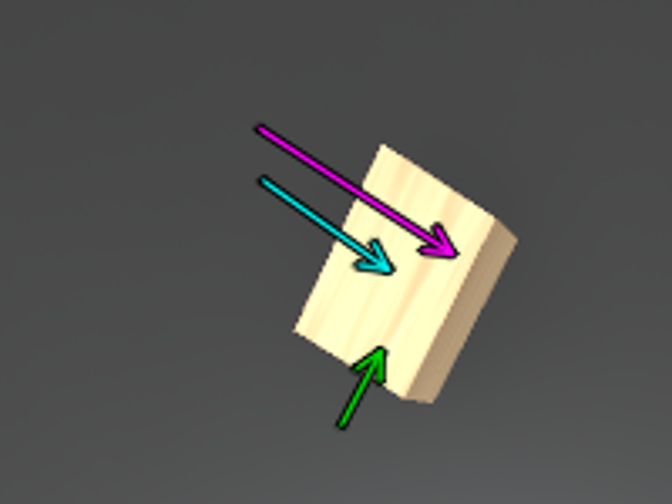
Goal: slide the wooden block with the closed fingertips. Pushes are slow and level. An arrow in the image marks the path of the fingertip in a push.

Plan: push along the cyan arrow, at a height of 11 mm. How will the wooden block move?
It slides along with almost no turn.
